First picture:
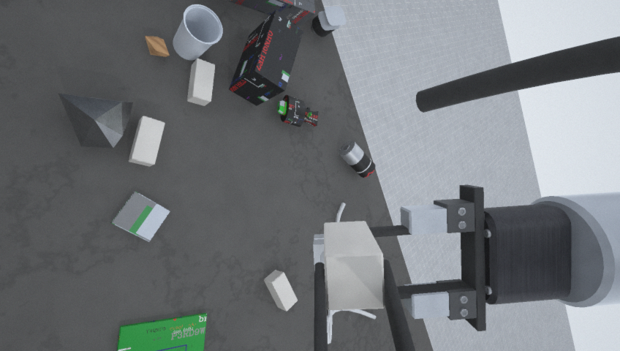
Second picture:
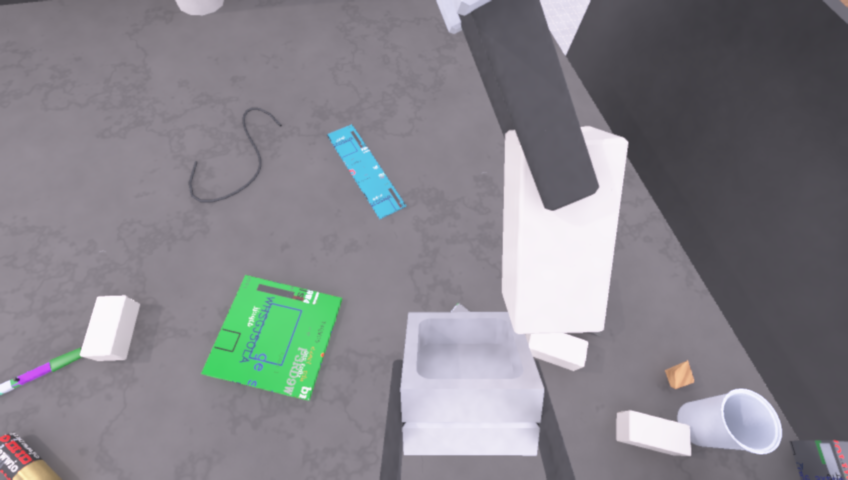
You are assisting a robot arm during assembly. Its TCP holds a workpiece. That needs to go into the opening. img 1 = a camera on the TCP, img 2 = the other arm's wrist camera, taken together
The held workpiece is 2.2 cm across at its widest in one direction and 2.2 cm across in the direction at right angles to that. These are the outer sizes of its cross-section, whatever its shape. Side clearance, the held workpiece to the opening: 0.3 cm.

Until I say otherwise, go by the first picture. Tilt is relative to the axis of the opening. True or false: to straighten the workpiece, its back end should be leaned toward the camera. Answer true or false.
true
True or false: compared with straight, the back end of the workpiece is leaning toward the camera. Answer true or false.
false
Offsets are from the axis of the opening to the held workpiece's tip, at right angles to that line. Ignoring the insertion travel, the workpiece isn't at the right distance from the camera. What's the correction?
Move it farther from the camera.
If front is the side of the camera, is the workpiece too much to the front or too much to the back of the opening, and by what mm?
Too much to the front, 22 mm.
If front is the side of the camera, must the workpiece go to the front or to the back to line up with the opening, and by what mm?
To the back, 22 mm.
